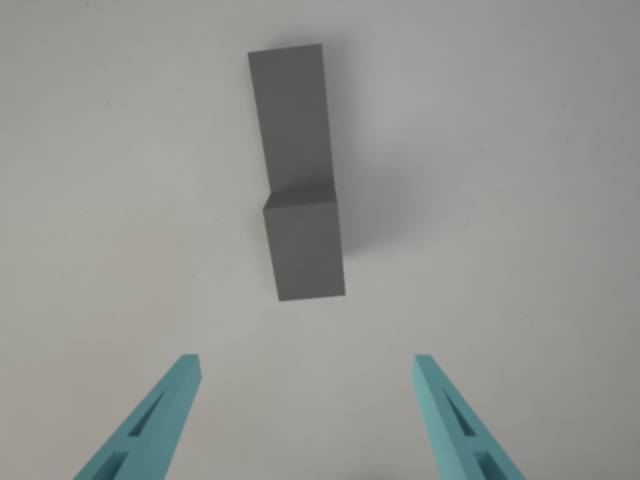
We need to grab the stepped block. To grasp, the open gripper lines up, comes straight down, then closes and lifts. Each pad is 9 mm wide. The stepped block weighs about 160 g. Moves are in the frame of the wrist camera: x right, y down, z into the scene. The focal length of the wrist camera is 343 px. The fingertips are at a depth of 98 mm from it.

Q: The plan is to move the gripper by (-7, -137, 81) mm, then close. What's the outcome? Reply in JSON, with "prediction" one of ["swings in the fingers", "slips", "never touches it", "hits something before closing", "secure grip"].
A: {"prediction": "never touches it"}

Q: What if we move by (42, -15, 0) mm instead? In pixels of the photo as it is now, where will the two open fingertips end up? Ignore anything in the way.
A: (345, 315) and (558, 315)

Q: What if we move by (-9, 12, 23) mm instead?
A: (198, 376) and (371, 376)
